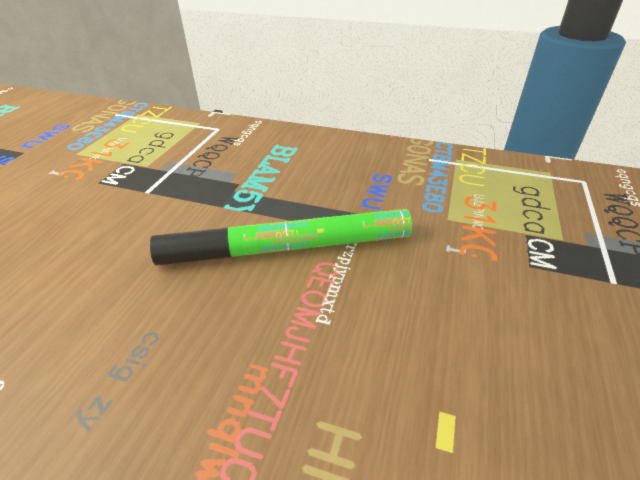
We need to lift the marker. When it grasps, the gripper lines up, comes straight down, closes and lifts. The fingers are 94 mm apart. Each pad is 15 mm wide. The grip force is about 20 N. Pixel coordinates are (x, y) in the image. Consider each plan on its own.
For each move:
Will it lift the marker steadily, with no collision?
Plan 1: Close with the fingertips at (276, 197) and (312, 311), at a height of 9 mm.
Yes
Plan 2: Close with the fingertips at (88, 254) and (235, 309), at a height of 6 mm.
No
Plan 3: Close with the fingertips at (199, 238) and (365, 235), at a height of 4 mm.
No
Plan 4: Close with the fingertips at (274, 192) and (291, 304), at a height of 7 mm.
Yes
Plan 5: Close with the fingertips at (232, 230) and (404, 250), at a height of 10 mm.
No
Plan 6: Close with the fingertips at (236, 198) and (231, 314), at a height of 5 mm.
Yes
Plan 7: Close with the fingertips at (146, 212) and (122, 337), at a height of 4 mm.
No
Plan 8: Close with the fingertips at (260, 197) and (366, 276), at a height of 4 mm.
Yes
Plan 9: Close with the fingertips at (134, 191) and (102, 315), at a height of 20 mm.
No
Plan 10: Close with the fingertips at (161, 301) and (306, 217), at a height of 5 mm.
Yes
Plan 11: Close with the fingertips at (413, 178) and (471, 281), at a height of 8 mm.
No
